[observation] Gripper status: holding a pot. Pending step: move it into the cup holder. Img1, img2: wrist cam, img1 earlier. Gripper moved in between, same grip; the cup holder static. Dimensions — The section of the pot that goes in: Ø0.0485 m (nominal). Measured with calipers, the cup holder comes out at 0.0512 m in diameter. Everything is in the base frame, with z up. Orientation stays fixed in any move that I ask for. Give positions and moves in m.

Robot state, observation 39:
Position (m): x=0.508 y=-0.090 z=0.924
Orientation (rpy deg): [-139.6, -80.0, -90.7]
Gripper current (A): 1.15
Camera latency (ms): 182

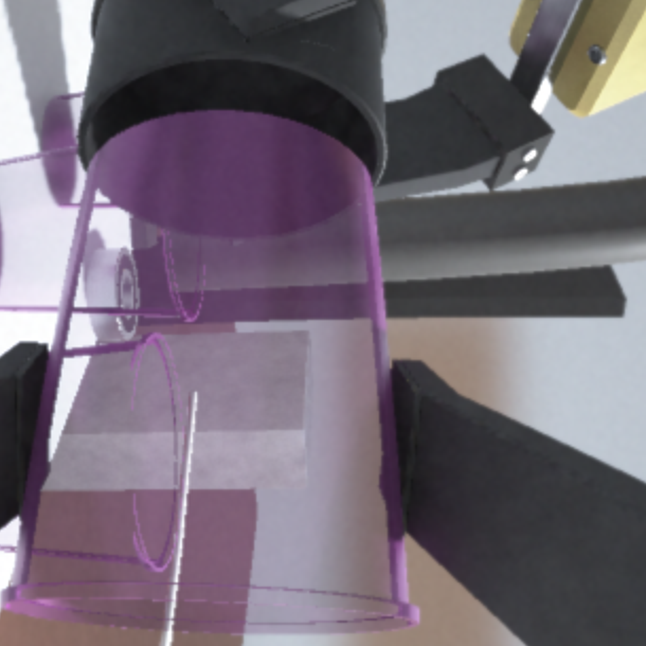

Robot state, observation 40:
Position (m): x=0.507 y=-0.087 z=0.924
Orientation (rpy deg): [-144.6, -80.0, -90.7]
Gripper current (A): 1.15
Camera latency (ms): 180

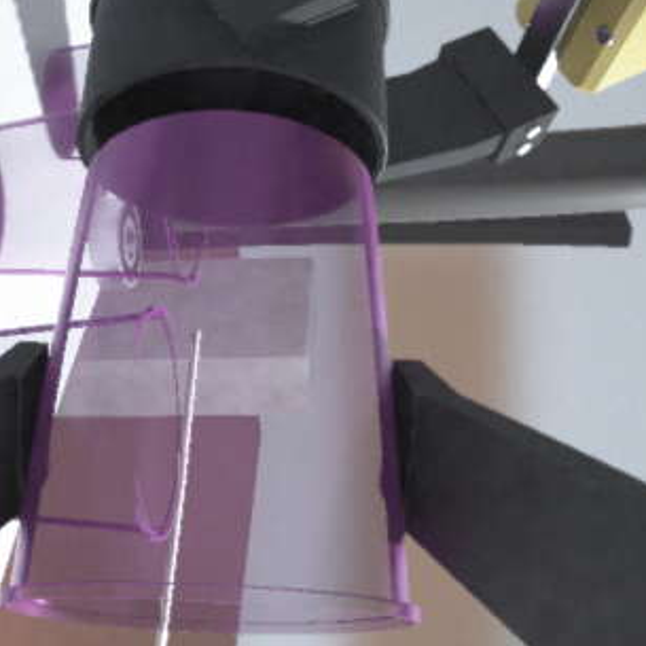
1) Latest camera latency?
180 ms
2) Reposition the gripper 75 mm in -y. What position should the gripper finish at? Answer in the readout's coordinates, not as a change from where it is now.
x=0.507 y=-0.162 z=0.924
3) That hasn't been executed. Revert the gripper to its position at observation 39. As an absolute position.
x=0.508 y=-0.090 z=0.924
